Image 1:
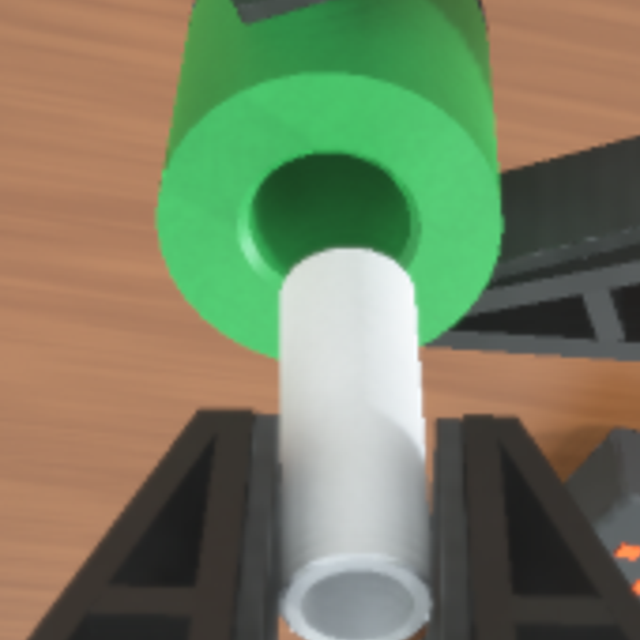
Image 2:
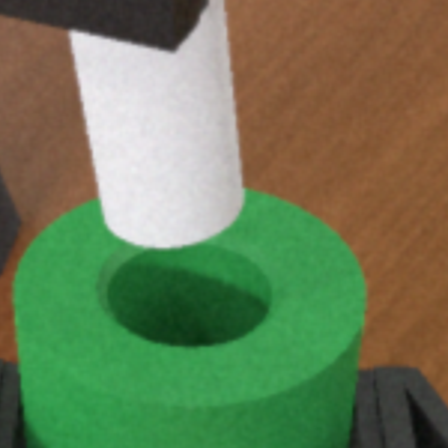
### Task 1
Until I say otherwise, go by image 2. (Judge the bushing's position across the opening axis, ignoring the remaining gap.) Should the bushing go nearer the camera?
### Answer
No
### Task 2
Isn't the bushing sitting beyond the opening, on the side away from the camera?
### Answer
No
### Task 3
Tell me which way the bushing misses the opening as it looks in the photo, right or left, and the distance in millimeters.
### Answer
Left, 1.3 millimeters
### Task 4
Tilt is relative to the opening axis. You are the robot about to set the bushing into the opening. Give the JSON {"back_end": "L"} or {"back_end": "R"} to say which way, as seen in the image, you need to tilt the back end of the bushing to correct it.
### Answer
{"back_end": "R"}
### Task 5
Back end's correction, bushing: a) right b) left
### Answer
a
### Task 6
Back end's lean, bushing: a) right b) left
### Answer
b
